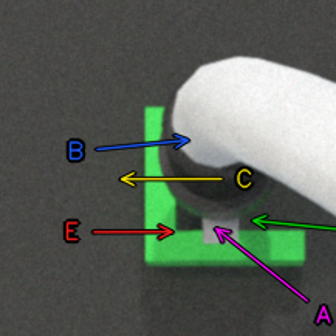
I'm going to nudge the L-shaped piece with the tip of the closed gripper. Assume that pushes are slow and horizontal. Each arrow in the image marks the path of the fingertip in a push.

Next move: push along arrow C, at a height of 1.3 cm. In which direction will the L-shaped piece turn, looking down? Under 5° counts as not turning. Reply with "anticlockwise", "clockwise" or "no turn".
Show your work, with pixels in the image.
The push goes from [221, 178] to [121, 179].
In the image, it goes mostly left.
The center of mass is at [197, 215].
The push's line passes above the center of mass.
Pushing left, above the center of mass, turns it counterclockwise.
Answer: anticlockwise
